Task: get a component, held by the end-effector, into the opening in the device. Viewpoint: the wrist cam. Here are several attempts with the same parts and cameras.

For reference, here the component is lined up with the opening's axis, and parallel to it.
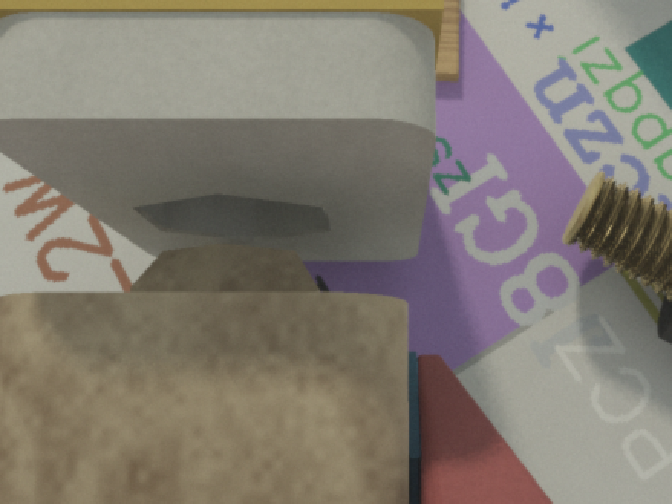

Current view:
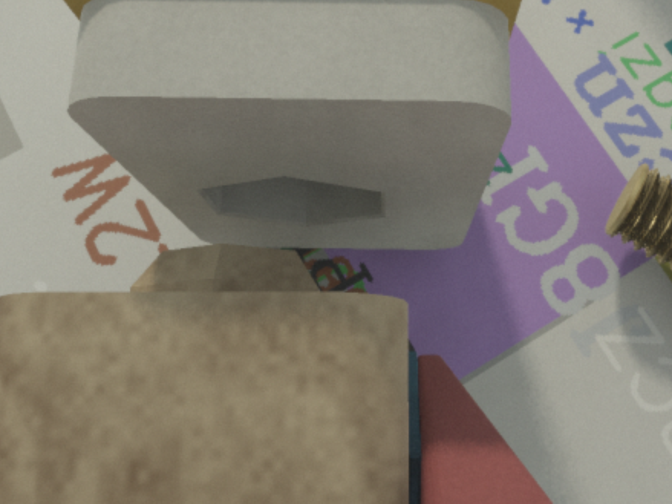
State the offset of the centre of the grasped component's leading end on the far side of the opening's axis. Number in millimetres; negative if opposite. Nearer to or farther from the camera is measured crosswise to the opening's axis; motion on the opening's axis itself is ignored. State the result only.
-0.6
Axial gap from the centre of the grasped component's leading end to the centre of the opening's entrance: 8.9 mm

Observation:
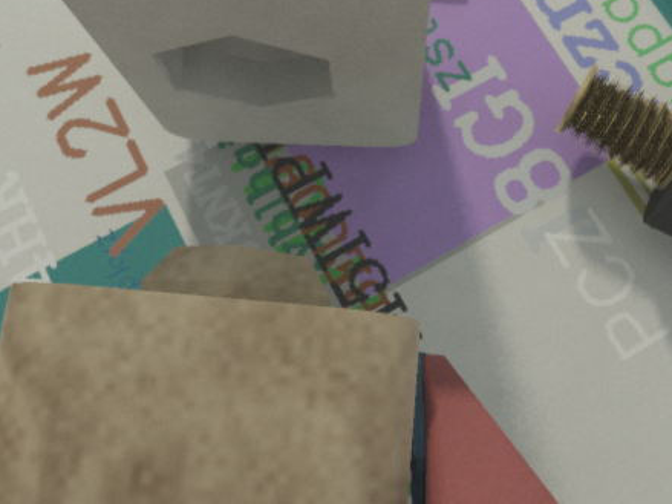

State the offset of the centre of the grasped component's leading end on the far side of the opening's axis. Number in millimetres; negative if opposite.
-1.9
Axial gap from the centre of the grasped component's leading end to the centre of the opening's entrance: 30.1 mm

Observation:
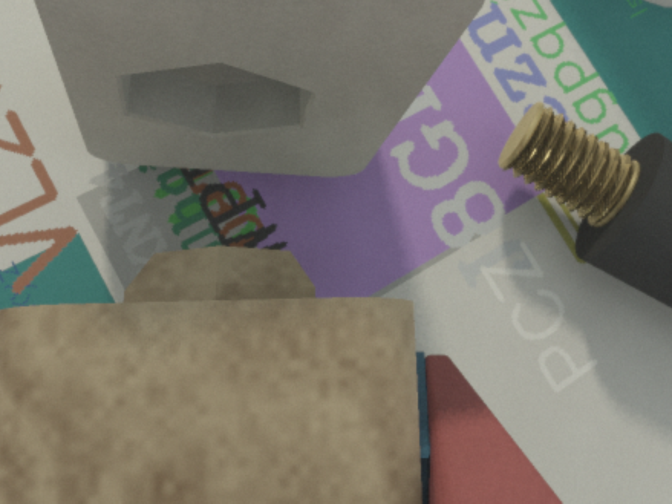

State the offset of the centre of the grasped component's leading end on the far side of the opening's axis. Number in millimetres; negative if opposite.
7.4
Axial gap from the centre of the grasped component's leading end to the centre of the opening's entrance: 21.8 mm

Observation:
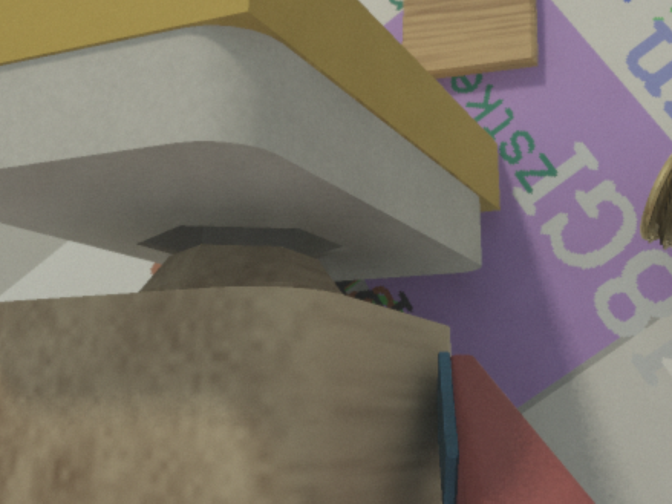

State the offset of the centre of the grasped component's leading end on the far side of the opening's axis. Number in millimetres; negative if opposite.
0.0
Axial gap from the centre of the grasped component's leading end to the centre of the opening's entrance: 1.7 mm

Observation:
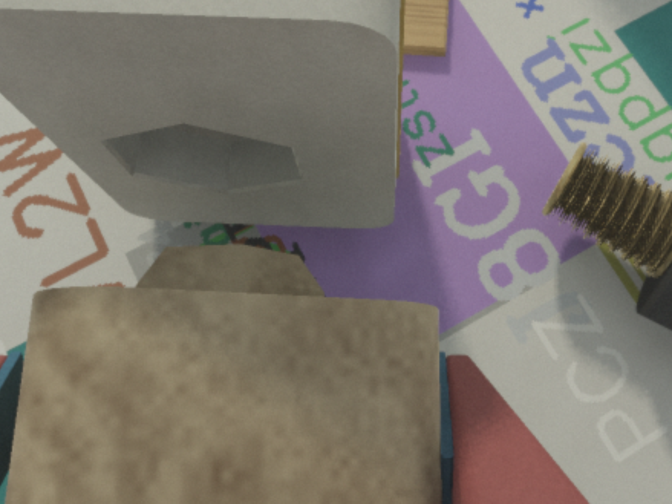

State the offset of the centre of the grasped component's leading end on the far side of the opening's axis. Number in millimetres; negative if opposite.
3.9
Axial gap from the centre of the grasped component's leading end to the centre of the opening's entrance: 13.5 mm

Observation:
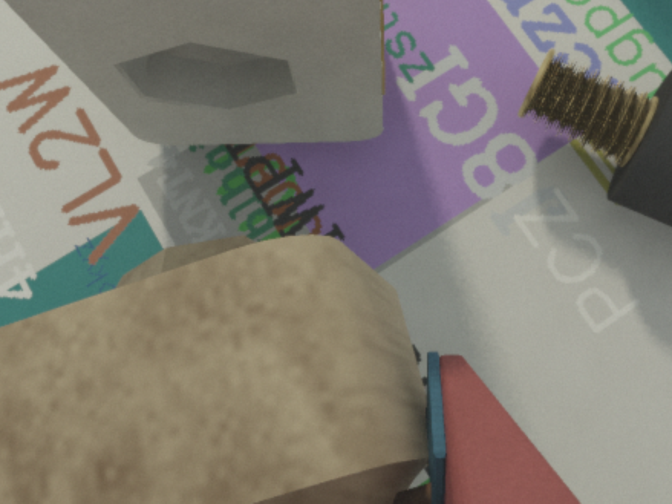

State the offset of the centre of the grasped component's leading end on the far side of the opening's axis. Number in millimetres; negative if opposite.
-3.1
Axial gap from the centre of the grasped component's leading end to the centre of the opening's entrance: 31.1 mm

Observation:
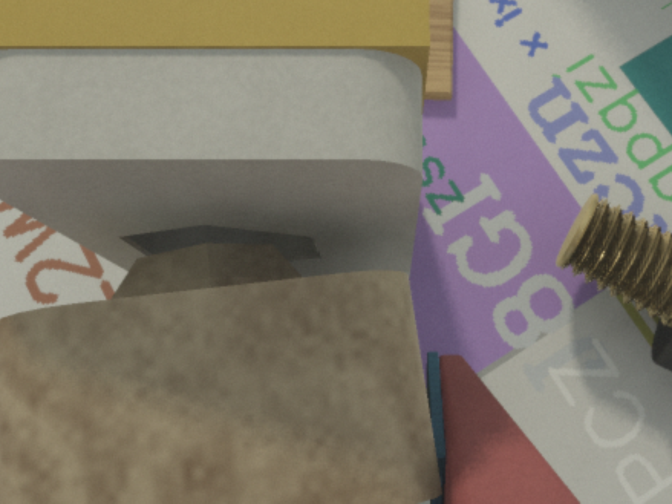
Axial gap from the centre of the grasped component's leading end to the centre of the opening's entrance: 1.7 mm
